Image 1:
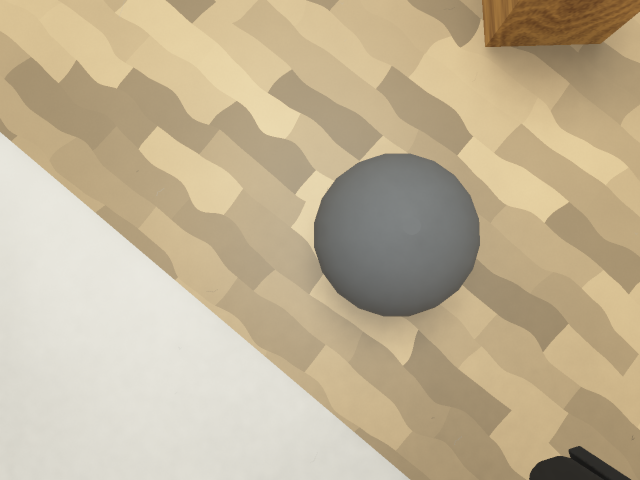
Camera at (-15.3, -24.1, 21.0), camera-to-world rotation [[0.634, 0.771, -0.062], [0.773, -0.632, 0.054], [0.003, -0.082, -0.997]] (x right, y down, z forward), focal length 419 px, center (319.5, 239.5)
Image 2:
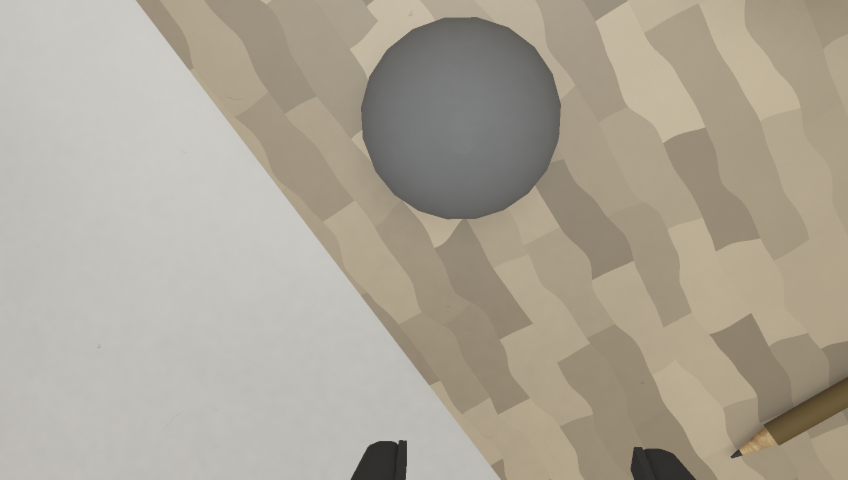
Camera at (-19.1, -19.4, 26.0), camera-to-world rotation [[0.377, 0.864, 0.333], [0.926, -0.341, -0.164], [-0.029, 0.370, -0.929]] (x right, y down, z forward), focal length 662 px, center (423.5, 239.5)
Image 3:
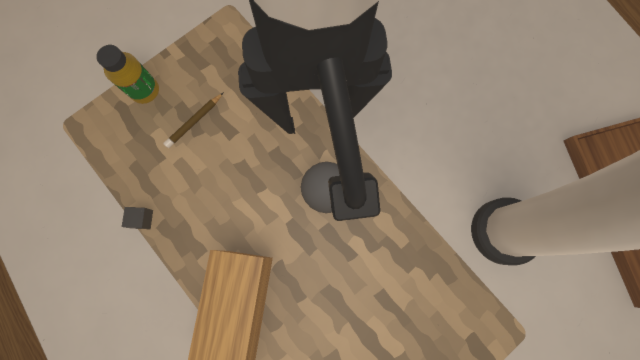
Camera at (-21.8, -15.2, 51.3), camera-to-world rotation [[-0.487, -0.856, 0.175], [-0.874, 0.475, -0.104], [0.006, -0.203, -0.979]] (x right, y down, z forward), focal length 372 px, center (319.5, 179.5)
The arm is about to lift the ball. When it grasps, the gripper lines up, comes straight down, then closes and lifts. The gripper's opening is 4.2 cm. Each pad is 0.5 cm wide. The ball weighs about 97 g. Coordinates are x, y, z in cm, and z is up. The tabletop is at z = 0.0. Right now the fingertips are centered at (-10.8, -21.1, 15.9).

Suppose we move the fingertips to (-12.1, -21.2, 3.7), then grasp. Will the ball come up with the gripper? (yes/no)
no

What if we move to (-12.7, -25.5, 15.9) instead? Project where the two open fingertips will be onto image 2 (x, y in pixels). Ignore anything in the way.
(157, 442) and (378, 448)
